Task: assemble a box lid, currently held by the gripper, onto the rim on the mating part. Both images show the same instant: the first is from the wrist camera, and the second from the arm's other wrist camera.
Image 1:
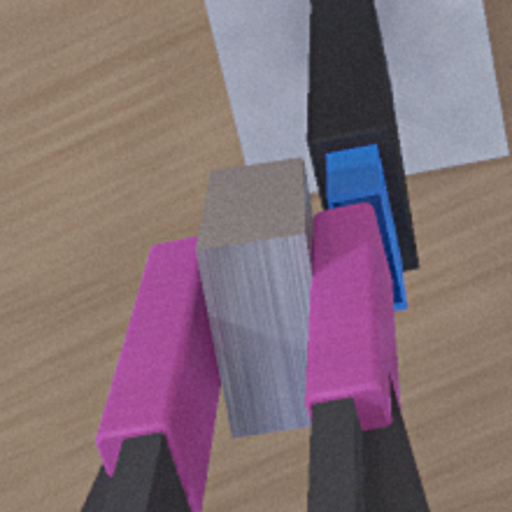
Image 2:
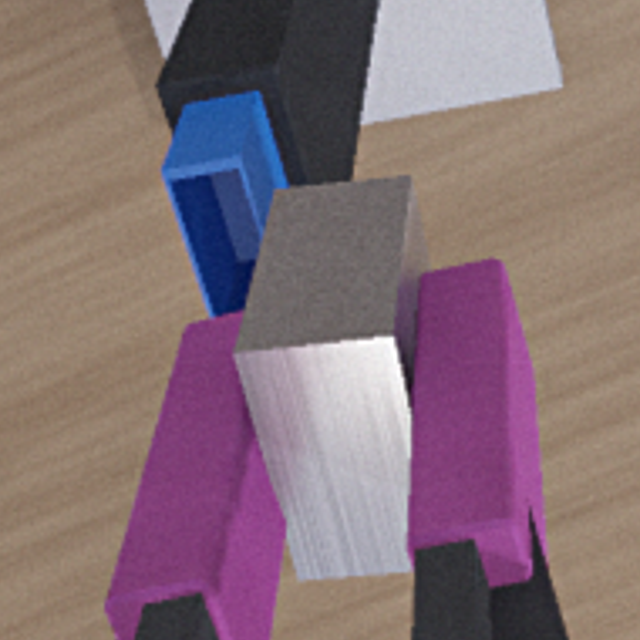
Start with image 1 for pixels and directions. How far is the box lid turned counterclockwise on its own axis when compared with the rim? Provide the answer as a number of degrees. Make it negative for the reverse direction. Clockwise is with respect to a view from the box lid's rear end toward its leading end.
-3
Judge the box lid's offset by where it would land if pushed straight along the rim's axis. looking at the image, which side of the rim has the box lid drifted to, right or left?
left
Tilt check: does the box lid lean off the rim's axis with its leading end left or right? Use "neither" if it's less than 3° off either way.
neither
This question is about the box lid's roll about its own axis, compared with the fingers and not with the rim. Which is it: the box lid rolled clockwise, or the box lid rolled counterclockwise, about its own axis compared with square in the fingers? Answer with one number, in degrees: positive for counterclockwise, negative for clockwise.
-5
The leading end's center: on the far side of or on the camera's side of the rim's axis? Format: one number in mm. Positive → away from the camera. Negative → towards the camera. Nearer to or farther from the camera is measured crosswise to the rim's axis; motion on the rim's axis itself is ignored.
-3.0
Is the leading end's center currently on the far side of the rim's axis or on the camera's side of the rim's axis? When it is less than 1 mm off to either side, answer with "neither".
camera's side
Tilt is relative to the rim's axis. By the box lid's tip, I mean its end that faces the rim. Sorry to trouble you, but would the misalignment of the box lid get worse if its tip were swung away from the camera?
Yes
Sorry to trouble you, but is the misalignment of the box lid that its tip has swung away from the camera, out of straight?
Yes
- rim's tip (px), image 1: [368, 253]
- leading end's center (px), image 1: [271, 246]
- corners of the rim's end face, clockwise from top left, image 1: [326, 196], [381, 185], [407, 309], [355, 318]
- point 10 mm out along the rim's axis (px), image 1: [370, 289]
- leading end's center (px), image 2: [368, 289]
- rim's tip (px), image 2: [229, 252]
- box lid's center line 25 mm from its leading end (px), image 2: [343, 462]
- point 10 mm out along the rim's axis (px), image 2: [214, 308]
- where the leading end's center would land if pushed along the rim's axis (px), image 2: [370, 275]
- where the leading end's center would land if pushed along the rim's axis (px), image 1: [272, 238]
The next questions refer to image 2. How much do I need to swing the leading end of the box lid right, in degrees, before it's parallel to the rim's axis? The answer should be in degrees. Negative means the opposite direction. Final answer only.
-1
